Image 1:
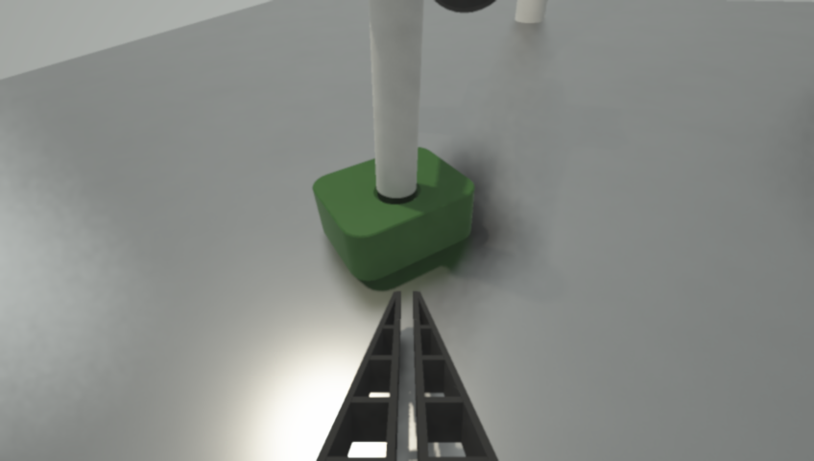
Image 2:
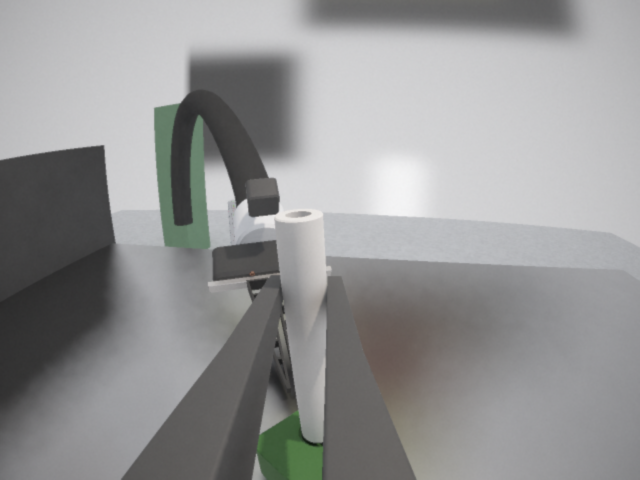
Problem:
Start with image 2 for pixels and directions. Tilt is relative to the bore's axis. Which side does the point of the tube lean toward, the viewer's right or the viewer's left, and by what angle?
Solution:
The viewer's right, 4°
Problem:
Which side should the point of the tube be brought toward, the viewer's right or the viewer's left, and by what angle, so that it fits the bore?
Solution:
The viewer's left, 4°
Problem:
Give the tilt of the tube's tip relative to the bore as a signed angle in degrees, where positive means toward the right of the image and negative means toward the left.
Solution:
+4°
